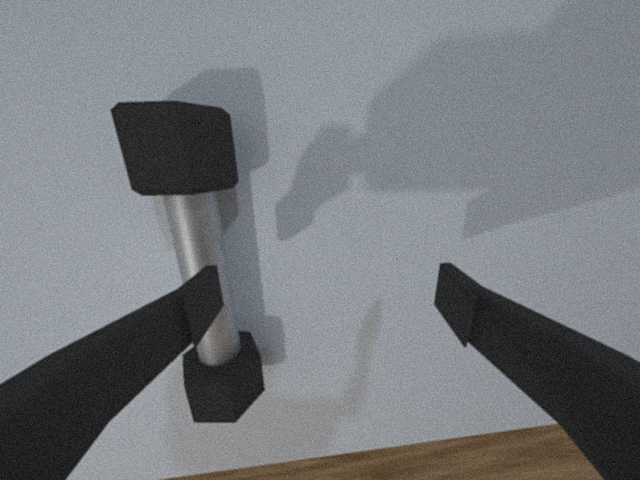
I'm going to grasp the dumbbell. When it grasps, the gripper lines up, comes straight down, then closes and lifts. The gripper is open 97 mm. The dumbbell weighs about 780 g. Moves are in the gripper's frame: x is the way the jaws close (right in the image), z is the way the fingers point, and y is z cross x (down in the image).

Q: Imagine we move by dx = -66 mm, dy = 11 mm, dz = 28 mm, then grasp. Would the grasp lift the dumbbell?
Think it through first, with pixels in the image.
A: Open fingertips: [129, 279] and [296, 278]
Their height above the table: 17 mm
Way in: clear.
The fingers overlap it by 16 mm from their tips.
Width at the pads: 23 mm
Once gripped, the pads press on it head-on.
Weight: about 780 g
Center of mass: [206, 279], 2 mm horizontally from the middle of where it's gripped
The pads can hold that.
Answer: Yes

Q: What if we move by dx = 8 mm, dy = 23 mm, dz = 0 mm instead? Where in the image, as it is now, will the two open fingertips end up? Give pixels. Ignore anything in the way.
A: [244, 327] and [446, 326]
